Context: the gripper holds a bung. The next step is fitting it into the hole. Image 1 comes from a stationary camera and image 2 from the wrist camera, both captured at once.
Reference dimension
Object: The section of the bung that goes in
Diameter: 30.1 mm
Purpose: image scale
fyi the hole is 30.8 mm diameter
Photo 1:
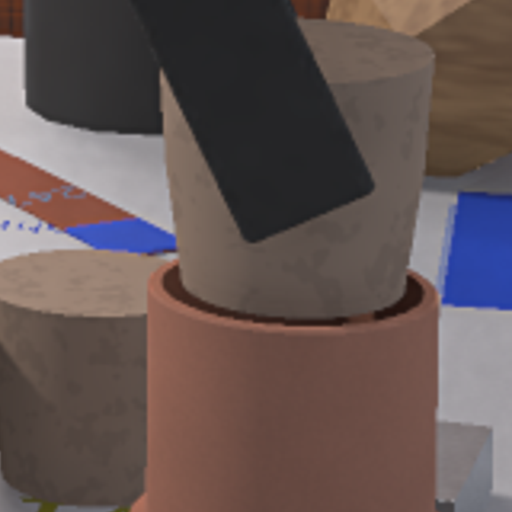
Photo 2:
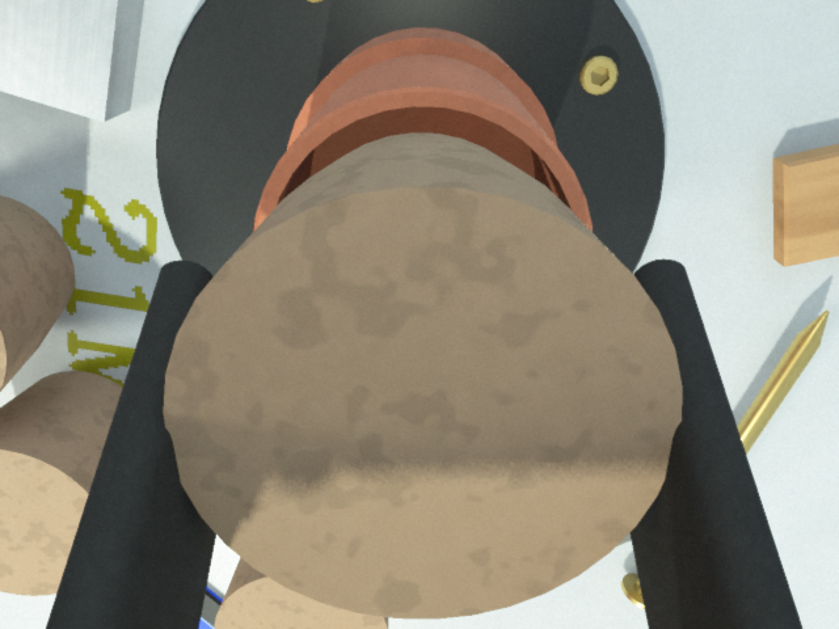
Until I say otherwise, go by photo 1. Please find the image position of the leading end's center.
(292, 283)

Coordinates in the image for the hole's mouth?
(291, 286)

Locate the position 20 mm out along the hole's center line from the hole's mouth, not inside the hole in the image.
(293, 124)

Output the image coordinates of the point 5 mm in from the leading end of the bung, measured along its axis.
(292, 243)

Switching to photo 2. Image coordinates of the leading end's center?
(420, 265)

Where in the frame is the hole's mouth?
(422, 264)

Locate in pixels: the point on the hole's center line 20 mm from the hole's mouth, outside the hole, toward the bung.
(423, 364)

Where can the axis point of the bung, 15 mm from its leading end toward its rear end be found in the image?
(421, 334)

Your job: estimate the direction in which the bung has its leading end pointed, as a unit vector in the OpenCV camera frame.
[0.00, -0.44, 0.90]

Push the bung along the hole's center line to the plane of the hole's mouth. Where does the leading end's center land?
(420, 264)

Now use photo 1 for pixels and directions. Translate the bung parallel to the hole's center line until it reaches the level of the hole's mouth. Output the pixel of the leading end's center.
(292, 285)

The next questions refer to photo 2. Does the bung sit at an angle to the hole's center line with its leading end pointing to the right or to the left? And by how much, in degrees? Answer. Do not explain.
0.4° left

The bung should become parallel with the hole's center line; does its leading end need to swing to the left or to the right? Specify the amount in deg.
0.4° right
